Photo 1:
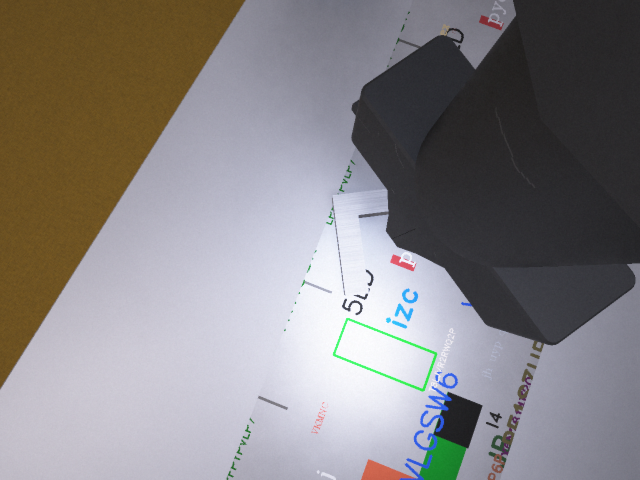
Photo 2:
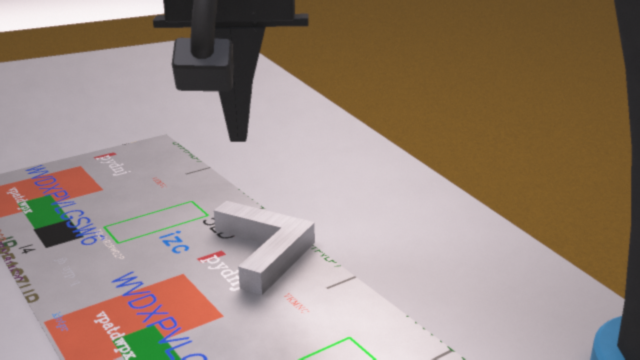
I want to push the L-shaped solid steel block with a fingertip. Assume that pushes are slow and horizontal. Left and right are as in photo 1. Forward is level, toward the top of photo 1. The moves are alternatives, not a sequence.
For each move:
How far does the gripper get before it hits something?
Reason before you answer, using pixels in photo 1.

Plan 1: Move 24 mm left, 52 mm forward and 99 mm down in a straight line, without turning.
Path of the gripper's tip: [398, 234] to [347, 188]
Height above the table: 95 mm to -4 mm
After 88 mm, a finger hits the L-shaped solid steel block at [363, 198].
Answer: About 88 mm

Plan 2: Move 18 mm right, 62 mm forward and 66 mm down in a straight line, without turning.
Path of the gripper's tip: [398, 234] to [401, 167]
Height above the table: 95 mm to 29 mm
Nothing is in the way.
Answer: All the way
